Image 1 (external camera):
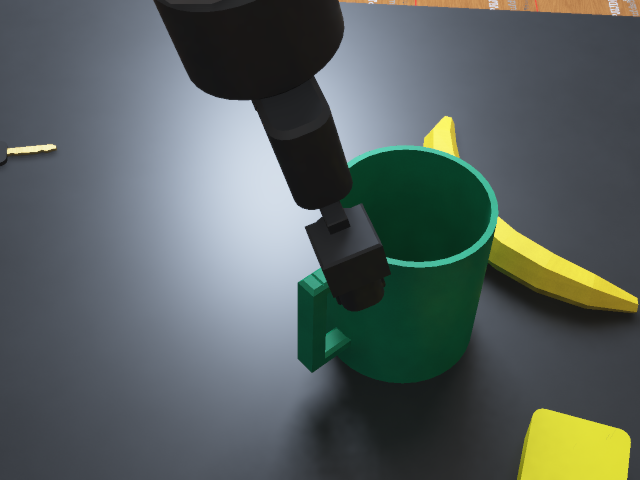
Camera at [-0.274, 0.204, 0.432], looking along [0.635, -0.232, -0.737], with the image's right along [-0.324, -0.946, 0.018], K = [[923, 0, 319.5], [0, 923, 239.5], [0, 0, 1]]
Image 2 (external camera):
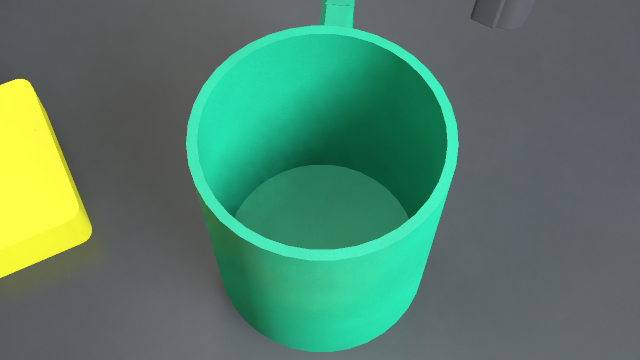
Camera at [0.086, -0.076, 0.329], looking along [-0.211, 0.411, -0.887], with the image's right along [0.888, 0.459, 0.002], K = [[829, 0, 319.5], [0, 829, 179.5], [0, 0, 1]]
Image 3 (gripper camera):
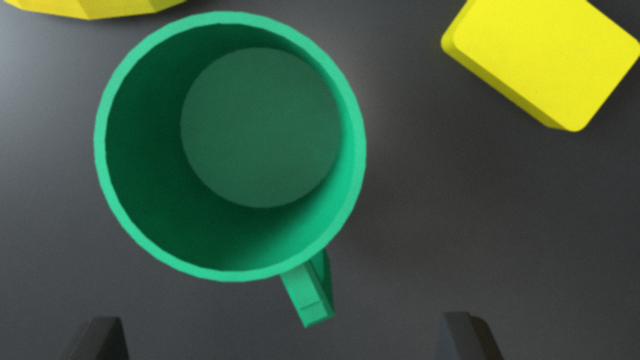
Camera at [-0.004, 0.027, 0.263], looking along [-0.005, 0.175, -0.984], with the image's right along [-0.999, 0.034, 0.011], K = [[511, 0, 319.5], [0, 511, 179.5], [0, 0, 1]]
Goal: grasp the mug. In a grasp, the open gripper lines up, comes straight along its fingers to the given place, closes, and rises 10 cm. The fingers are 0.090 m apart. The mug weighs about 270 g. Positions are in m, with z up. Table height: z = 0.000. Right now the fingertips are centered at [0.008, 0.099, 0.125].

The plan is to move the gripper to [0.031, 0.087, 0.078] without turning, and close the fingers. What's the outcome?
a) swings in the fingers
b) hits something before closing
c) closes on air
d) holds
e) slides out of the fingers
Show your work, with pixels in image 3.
Open fingertips: [107, 255] and [347, 252]
Their height above the table: 0.078 m
Way in: clear.
The fingers overlap it by 0.021 m from their tips.
Width at the pads: 0.056 m
Once gripped, the pads press on it head-on.
Weight: about 270 g
Center of mass: [257, 149]
The pads can hold that.
Answer: d

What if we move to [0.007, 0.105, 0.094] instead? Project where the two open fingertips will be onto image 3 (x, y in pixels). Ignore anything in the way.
[163, 316] and [418, 312]

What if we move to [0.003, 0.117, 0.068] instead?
[194, 315] and [415, 312]
